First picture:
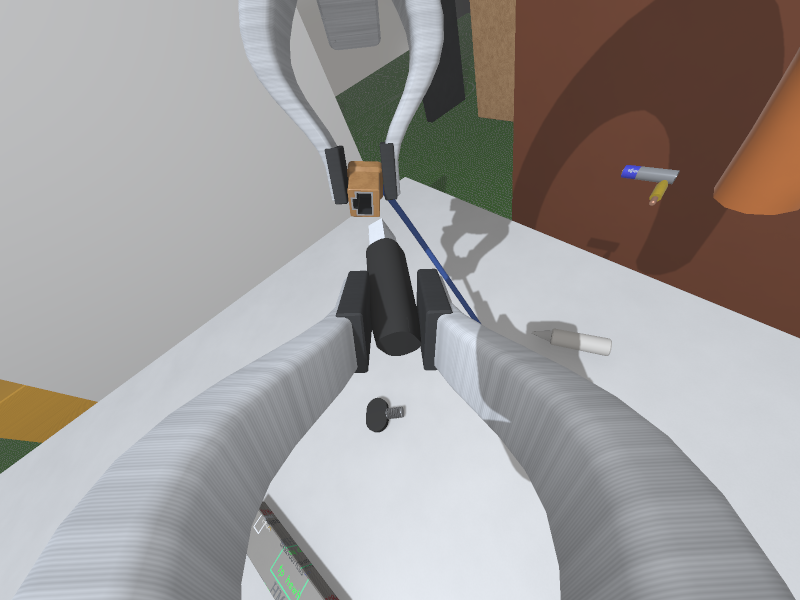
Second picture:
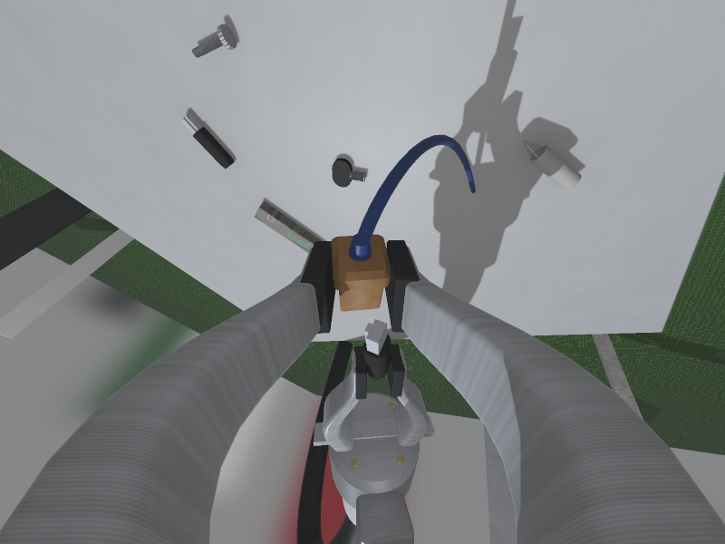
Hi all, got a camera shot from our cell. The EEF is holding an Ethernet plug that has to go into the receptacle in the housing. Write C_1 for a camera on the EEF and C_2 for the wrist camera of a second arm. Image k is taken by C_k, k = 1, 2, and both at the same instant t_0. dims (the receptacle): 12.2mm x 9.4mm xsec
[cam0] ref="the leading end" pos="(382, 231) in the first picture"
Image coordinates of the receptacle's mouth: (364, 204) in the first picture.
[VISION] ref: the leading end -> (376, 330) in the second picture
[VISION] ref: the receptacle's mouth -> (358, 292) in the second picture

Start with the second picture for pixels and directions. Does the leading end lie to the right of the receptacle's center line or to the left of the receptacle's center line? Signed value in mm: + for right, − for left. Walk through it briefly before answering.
Leading end at (376, 330), receptacle at (358, 292)
Gap along the axis ≈ 27.5 mm
Pushed straight in, it lands at (382, 303)
Its miss has a component of 25.4 px right
Scale that way ≈ 2.46 px/mm
Offset = 25.4 / 2.46 = 10.3 mm
=> 10.3
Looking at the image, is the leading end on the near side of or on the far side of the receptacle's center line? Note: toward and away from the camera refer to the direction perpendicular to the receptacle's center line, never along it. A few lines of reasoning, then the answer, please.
The second picture: leading end at (376, 330), receptacle at (358, 292)
The first picture: leading end at (382, 231), receptacle at (364, 204)
Let g be the gap along the axis, d the offset away from the second picture's camera, and s the offset to the right in the second picture
s ≈ 10.3 mm
In the second picture it looks 18.2 mm out along the axis: 0.52 g - 0.85 d + 0.09 s = 18.2
In the first picture it looks 10.1 mm out along the axis: 0.58 g + 0.76 d - 0.29 s = 10.1
Solving: g = 27.3 mm, d = -3.6 mm
=> near side
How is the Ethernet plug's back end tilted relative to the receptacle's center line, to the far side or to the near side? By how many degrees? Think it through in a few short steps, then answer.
Leading end at (376, 330)
50 mm back along its center line: (377, 365)
If it were straight, that would be at (370, 360)
The difference has a component of 4.5 px to the near side
At about 1.56 px/mm, that's 4.5 / 1.56 = 2.9 mm
Its back end leans asin(2.9 / 50) = 3° that way, so its leading end points to the far side
=> near side, 3°
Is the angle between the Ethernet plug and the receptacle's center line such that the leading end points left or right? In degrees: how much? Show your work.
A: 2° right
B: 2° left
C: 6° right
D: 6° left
Leading end at (376, 330)
50 mm back along its center line: (377, 365)
If it were straight, that would be at (370, 360)
The difference has a component of 8.1 px right
At about 1.53 px/mm, that's 8.1 / 1.53 = 5.3 mm
Its back end leans asin(5.3 / 50) = 6° that way, so its leading end points left
=> D
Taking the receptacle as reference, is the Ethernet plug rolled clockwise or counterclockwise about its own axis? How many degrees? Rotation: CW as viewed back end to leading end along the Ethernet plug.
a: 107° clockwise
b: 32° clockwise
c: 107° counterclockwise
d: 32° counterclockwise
d
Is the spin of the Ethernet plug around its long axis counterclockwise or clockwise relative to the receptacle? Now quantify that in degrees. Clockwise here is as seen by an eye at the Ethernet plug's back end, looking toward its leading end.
counterclockwise, 32°
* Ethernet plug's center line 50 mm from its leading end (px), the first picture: (396, 326)
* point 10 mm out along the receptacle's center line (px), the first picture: (363, 216)
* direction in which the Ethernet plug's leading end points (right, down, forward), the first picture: [-0.13, -0.77, 0.63]
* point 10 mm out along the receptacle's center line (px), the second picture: (357, 304)
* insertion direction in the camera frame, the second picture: [0.04, -0.59, -0.81]
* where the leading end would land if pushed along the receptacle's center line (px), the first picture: (382, 193)
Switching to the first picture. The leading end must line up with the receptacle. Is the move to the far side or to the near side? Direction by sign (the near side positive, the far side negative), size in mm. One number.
-6.6
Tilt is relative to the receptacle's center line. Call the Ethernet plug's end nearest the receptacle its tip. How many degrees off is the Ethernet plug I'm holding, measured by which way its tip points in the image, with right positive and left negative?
-5°
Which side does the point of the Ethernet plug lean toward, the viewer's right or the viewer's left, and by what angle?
The viewer's left, 5°
